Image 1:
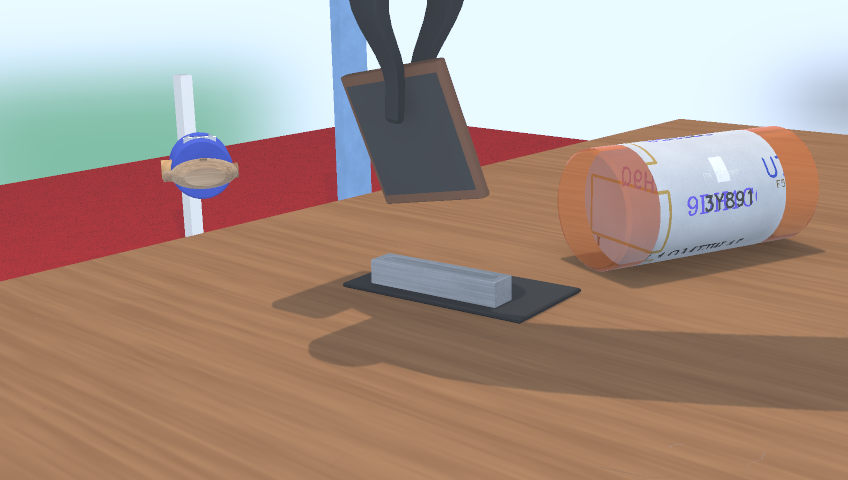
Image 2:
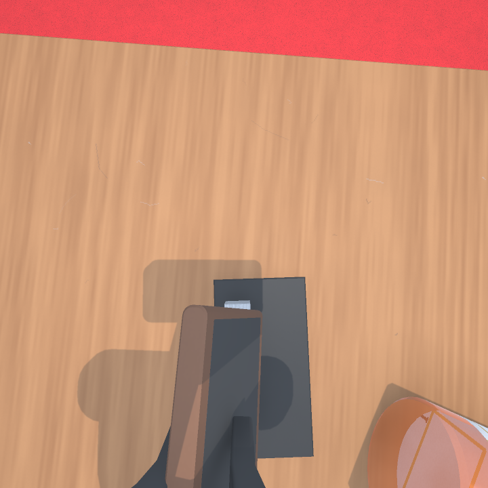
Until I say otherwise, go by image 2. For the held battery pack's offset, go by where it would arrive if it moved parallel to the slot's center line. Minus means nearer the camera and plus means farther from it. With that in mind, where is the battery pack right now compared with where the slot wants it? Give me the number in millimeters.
-5.8 mm
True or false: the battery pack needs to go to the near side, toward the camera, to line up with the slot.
False
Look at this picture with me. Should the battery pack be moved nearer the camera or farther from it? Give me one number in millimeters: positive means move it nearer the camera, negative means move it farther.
-5.8 mm
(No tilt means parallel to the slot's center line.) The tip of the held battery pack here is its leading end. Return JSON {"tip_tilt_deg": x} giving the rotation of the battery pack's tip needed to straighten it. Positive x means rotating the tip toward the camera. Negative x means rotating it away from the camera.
{"tip_tilt_deg": 11}
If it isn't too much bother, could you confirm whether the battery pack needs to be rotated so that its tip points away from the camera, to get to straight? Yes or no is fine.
No
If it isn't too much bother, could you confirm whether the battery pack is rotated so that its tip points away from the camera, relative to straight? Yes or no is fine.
Yes
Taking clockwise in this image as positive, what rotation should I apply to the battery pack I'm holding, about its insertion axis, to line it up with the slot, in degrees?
-4°
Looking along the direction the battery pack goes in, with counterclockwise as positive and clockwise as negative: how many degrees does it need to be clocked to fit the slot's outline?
4°
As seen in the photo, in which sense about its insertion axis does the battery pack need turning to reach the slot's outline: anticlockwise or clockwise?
anticlockwise
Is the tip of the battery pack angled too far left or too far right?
Too far right
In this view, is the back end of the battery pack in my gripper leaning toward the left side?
Yes
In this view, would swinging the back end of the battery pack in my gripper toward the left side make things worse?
Yes
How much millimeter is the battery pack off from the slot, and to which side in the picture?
6.7 mm to the right
